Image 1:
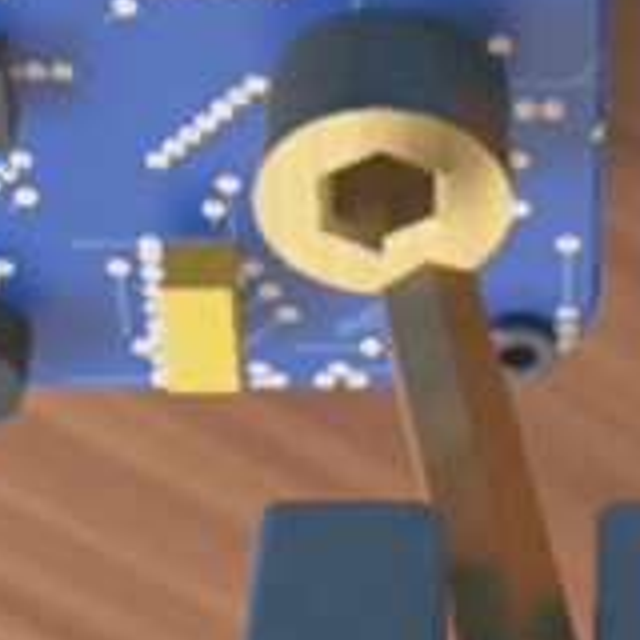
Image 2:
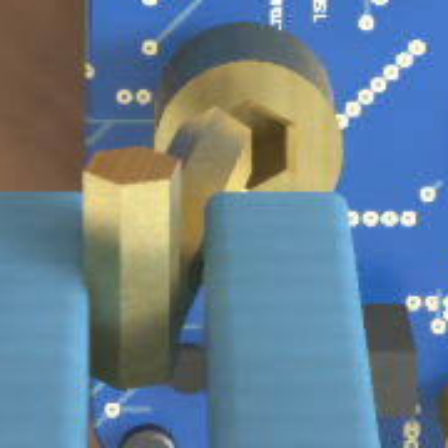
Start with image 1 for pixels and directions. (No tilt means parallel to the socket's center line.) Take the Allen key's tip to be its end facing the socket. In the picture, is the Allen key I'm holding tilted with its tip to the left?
Yes
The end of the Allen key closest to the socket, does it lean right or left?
It leans left.
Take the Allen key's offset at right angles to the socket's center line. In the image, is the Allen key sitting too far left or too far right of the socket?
Right
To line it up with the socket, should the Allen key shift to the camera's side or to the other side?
the camera's side
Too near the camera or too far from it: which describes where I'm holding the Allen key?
Too far from it.
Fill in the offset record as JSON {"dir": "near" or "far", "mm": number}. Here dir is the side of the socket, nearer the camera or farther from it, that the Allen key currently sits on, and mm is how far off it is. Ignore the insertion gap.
{"dir": "far", "mm": 2.5}
